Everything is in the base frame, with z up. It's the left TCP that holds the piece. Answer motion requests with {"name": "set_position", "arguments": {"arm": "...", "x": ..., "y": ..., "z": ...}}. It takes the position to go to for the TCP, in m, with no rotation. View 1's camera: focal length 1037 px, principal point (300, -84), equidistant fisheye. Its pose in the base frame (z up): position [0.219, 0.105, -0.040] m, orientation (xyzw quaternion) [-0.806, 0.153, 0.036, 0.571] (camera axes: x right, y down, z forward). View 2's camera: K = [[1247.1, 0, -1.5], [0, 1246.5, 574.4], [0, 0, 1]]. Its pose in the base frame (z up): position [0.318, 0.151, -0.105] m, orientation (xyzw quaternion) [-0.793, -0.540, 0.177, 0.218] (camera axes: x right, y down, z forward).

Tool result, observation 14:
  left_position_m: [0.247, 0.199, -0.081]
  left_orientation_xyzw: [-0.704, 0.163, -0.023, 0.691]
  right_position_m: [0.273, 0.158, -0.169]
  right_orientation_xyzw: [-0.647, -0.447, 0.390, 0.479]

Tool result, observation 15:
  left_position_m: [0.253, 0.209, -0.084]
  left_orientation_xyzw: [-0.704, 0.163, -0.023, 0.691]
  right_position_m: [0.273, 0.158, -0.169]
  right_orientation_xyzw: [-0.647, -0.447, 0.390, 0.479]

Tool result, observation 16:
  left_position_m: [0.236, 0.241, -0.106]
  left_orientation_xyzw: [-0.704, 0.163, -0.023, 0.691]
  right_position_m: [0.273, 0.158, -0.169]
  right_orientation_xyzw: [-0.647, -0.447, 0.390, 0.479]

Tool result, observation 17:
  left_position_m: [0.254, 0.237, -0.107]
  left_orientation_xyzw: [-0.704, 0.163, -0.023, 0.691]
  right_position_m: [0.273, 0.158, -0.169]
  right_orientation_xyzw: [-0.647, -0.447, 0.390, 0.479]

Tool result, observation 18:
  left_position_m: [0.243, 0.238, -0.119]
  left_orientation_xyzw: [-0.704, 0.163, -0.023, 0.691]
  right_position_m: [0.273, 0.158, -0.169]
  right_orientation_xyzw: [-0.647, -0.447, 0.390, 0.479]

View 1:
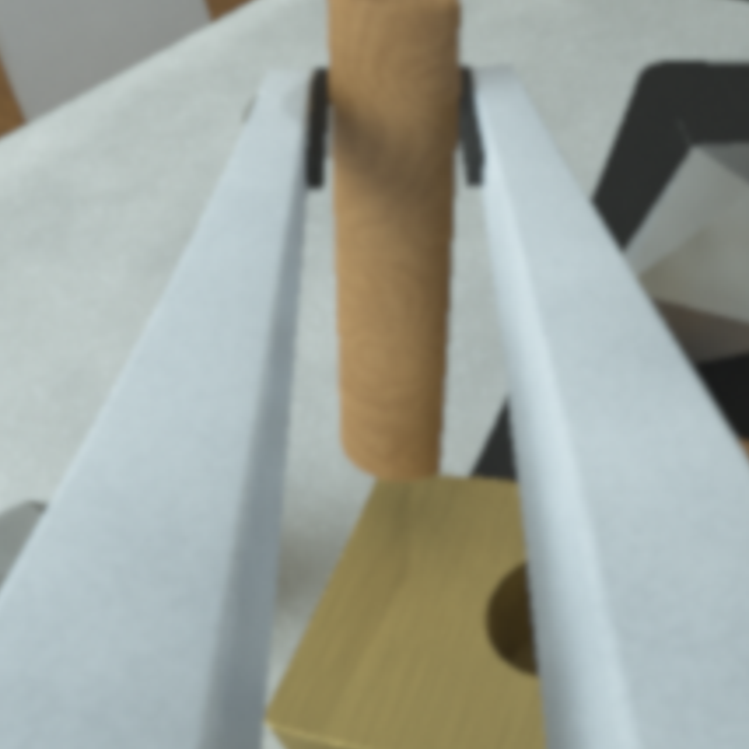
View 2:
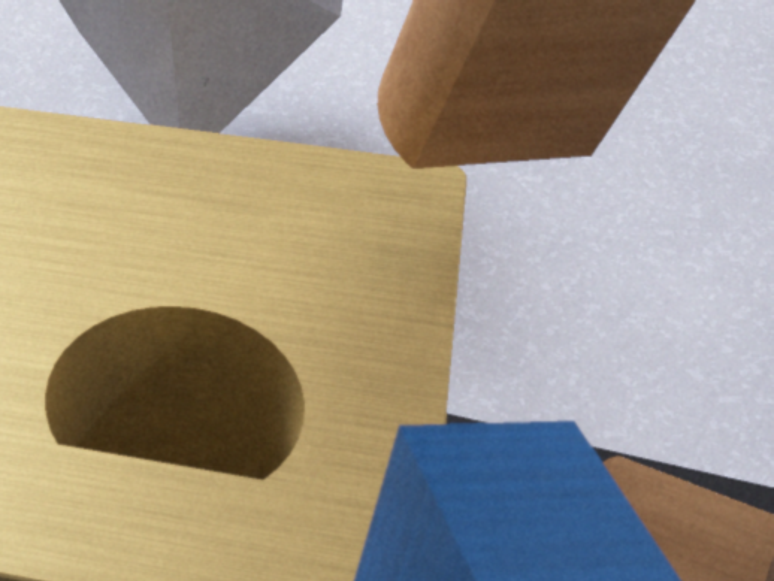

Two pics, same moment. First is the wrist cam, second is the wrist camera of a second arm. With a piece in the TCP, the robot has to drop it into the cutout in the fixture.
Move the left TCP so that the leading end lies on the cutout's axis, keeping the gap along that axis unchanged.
{"name": "set_position", "arguments": {"arm": "left", "x": 0.257, "y": 0.196, "z": -0.119}}
